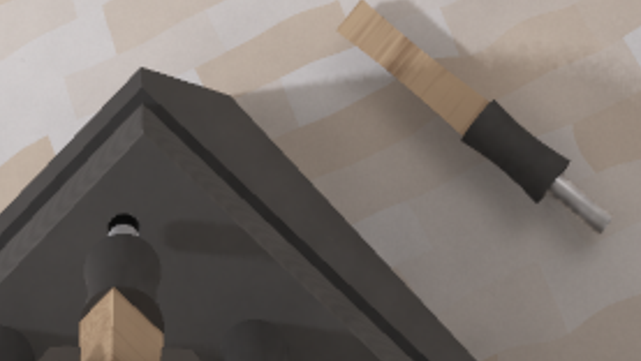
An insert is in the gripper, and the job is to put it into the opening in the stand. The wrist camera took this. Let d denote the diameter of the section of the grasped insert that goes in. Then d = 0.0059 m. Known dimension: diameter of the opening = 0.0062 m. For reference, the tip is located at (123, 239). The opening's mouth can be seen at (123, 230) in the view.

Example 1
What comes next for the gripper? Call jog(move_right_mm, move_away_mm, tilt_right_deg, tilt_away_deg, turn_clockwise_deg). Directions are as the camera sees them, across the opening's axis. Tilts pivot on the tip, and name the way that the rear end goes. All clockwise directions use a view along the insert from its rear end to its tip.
jog(0.1, -0.1, 0, 0, 0)
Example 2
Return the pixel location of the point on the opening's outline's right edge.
(140, 230)
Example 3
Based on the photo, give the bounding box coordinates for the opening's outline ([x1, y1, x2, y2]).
[107, 214, 140, 247]
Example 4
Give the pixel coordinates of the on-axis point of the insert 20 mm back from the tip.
(122, 284)
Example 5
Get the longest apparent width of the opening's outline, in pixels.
33
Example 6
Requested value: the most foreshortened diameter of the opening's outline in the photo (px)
33
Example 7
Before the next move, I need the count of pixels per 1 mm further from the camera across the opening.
5.4
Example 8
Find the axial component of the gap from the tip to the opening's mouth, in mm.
5
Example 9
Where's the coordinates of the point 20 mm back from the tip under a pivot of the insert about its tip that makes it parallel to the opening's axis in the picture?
(122, 284)
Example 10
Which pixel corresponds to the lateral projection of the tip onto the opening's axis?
(123, 239)
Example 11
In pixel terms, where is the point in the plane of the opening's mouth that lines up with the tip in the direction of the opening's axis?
(123, 230)
